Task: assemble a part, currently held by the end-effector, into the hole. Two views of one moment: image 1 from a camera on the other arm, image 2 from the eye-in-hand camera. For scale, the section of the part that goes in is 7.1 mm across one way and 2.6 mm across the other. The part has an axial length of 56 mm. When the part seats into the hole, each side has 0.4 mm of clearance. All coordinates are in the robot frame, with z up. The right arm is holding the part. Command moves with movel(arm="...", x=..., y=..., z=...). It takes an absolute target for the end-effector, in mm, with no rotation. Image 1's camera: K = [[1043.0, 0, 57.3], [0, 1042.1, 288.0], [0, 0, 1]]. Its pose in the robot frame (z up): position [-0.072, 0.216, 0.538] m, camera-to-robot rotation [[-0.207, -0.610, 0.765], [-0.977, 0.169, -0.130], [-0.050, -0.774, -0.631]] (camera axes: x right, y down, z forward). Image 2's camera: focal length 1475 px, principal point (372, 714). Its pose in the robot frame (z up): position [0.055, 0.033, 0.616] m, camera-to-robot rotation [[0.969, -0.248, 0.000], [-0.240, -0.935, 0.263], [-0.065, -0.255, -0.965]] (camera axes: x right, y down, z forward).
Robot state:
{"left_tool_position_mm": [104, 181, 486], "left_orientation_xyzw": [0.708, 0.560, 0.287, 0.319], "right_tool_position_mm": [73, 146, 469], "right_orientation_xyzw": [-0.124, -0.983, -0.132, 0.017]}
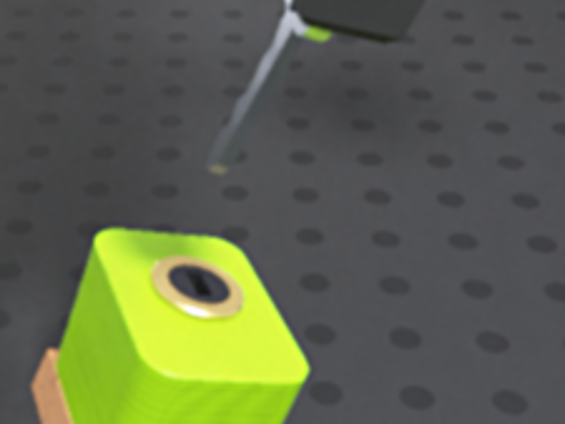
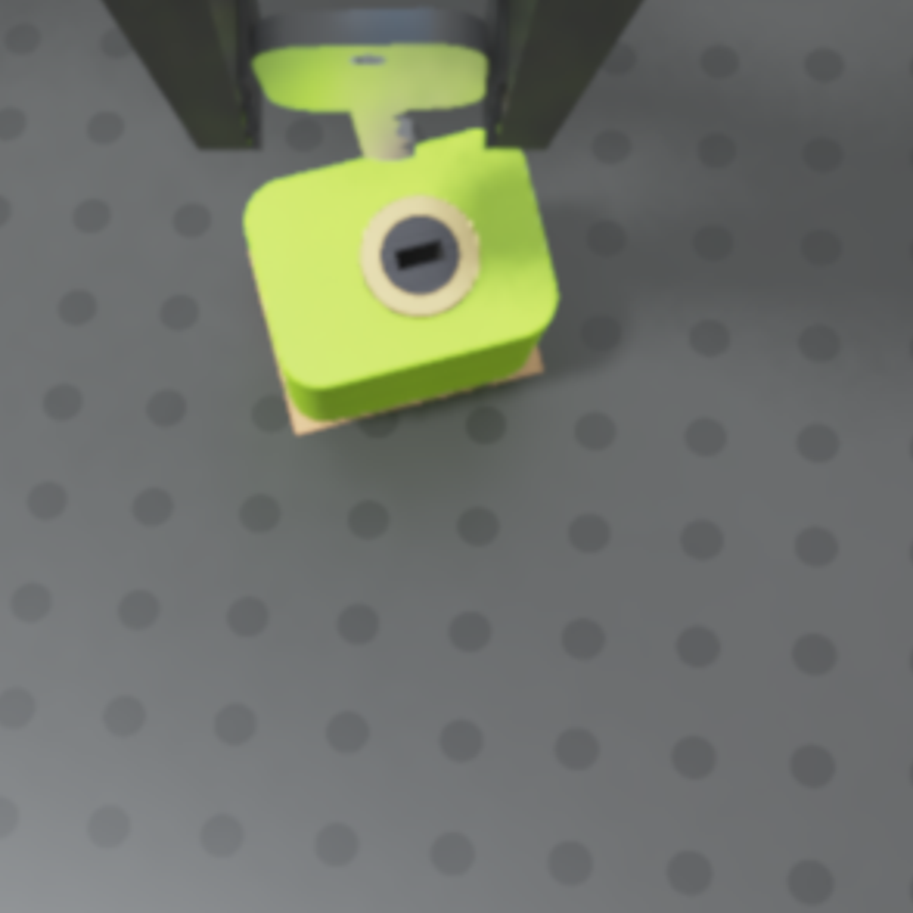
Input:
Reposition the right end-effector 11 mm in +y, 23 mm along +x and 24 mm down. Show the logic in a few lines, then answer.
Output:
Now at [73, 146, 469]
Move by [23, 11, -24]
x: 73 + 23 = 96
y: 146 + 11 = 157
z: 469 - 24 = 445
Answer: movel(arm="right", x=96, y=157, z=445)
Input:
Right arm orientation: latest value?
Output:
[-0.124, -0.983, -0.132, 0.017]
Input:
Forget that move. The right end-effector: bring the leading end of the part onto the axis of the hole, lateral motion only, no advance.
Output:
movel(arm="right", x=76, y=139, z=467)
